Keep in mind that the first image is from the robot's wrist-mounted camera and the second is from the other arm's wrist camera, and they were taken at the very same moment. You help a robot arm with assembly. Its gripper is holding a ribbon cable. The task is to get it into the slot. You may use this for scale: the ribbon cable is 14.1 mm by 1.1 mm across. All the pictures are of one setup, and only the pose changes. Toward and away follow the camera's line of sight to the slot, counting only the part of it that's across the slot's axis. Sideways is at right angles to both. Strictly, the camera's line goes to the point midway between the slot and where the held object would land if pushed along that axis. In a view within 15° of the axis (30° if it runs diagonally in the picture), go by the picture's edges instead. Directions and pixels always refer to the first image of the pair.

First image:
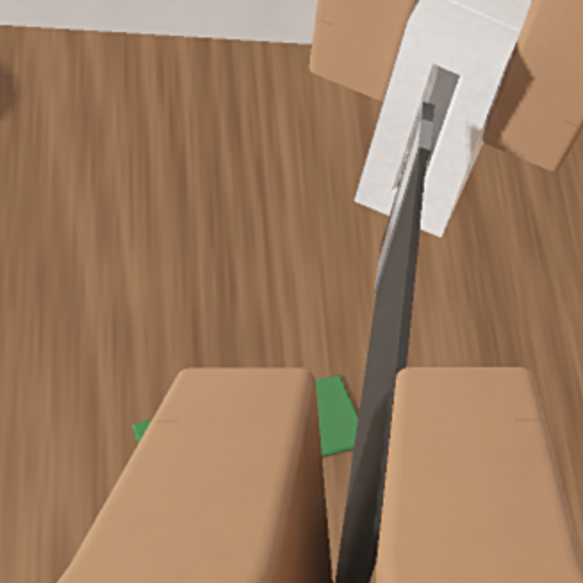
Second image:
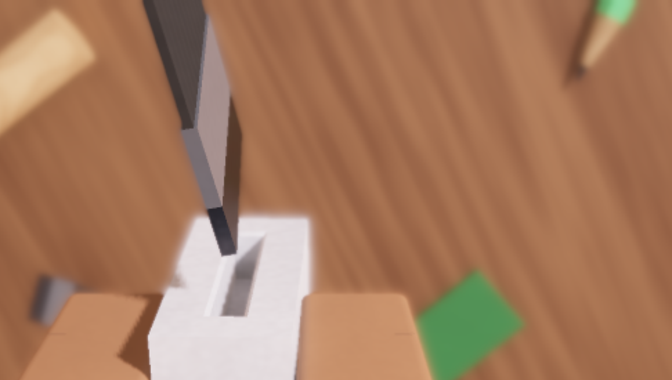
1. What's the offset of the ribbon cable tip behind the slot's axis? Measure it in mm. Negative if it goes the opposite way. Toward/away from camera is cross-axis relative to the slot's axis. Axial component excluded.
0

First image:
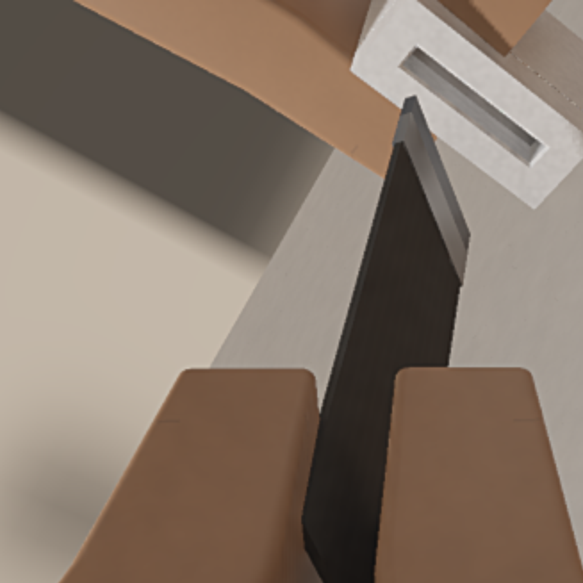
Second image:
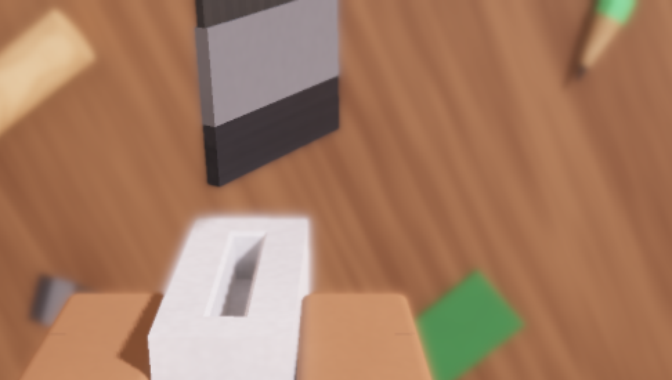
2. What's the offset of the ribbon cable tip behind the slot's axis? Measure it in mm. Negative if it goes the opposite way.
2
